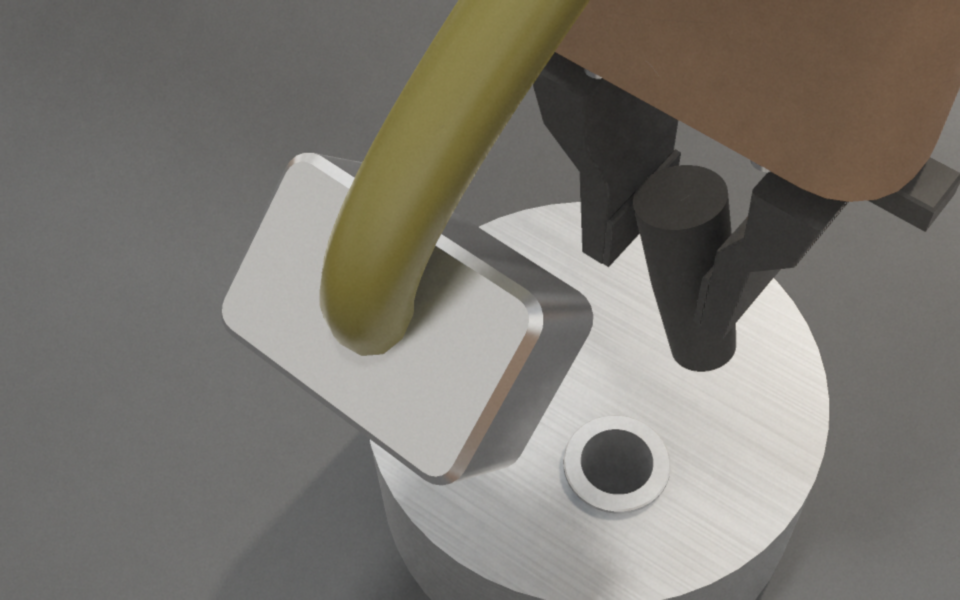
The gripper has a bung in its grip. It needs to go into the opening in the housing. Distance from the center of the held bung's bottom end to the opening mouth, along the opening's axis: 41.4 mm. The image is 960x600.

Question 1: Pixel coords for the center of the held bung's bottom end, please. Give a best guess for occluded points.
[703, 346]
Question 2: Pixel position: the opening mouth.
[616, 461]
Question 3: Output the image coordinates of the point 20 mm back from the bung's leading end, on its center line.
[693, 285]
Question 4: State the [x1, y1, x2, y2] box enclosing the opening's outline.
[580, 429, 653, 494]
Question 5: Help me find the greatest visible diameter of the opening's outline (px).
73 px
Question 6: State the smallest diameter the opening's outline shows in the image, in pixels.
65 px
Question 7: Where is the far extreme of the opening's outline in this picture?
[623, 429]
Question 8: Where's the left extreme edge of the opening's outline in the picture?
[581, 454]
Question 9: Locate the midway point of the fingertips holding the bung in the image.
[683, 257]
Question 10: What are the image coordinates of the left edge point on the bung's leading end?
[671, 345]
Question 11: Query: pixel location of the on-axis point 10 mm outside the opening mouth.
[619, 442]
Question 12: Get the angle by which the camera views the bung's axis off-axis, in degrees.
41 degrees
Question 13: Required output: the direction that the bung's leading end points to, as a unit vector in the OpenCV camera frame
[0.22, 0.67, 0.70]
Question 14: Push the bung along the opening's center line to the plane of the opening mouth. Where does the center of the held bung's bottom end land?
[684, 434]
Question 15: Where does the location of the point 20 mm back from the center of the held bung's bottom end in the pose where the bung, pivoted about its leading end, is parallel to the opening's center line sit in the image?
[714, 296]
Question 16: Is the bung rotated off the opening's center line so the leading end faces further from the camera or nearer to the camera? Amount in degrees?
nearer, 7 degrees
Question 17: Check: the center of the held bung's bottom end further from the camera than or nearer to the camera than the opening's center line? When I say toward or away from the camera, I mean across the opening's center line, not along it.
further
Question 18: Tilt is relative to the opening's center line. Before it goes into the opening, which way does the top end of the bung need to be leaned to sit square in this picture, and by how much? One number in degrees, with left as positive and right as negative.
-13°
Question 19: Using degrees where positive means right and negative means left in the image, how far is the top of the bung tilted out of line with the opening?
-13°
